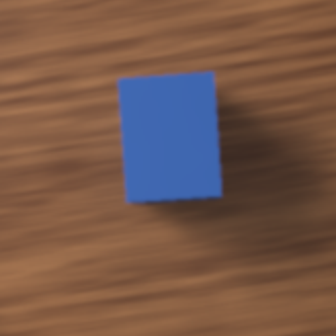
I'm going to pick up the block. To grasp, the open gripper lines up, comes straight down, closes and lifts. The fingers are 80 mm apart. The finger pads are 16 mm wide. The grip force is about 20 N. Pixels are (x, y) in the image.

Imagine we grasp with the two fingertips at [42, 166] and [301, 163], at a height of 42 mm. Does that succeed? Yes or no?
No
